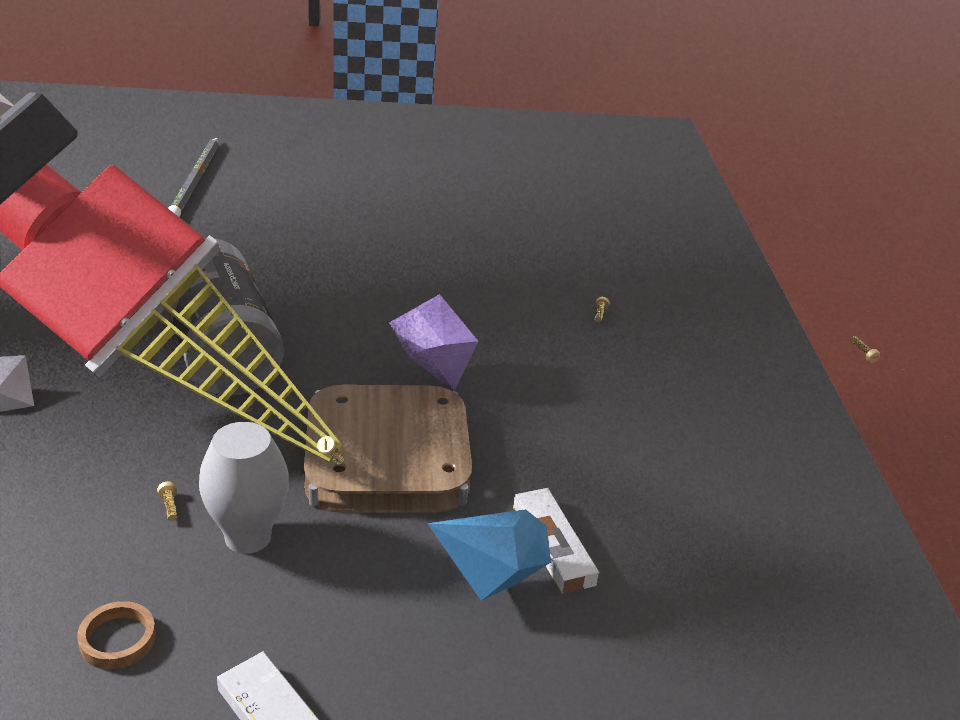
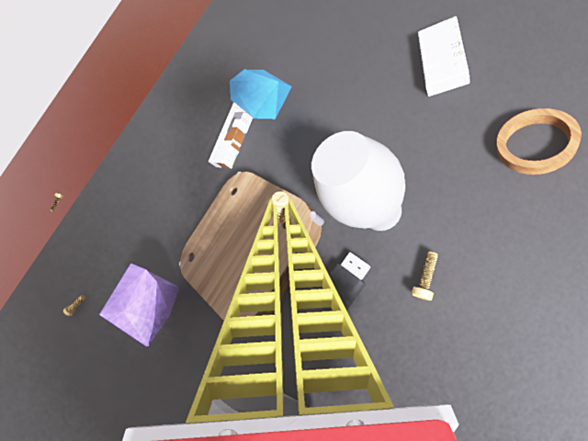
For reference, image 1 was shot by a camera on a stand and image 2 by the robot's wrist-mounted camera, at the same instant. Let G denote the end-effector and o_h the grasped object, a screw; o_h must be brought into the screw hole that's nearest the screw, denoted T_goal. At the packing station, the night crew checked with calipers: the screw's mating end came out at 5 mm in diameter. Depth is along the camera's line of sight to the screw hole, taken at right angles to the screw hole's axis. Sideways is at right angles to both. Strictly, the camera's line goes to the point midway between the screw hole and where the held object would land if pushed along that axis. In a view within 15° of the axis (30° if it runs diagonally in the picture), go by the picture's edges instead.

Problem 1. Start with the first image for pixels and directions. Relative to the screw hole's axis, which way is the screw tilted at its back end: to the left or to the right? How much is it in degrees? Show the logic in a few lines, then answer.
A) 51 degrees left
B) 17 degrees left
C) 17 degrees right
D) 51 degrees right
Tip at [339, 460]
20 mm back along its center line: [327, 446]
If it were straight, that would be at [339, 430]
The difference has a component of 11.7 px to the left
At about 1.97 px/mm, that's 11.7 / 1.97 = 5.9 mm
Its back end leans asin(5.9 / 20) = 17° that way, so its tip points to the right
Answer: B

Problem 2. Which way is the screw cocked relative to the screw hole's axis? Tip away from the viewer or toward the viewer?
away
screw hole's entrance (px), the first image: [339, 467]
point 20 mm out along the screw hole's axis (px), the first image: [339, 438]
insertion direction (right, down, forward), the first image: [-0.08, 0.81, 0.58]
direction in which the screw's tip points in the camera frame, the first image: [0.17, 0.44, 0.88]
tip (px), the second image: [281, 220]
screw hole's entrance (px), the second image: [285, 223]
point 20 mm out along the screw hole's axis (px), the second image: [267, 211]
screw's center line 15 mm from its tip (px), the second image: [280, 206]
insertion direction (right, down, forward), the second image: [0.50, 0.35, 0.79]
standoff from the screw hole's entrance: 5.0 mm
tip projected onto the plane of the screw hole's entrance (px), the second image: [285, 223]
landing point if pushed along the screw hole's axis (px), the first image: [339, 467]

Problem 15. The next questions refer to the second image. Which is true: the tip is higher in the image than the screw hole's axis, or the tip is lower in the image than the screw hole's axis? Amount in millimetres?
0.0 mm

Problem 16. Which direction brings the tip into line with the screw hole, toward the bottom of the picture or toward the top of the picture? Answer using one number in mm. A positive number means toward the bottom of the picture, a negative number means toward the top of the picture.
0.0
